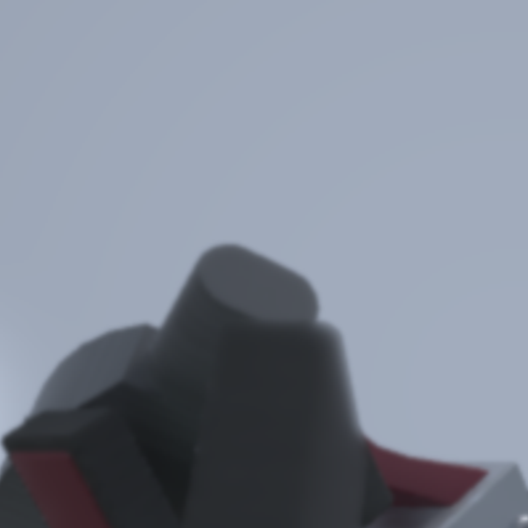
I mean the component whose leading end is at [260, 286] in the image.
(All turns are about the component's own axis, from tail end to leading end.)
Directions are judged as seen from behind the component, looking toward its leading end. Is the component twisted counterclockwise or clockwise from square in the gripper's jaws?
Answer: Clockwise
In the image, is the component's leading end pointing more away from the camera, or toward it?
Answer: Toward
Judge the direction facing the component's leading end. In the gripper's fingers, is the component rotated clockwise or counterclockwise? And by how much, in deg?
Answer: Counterclockwise, 29°
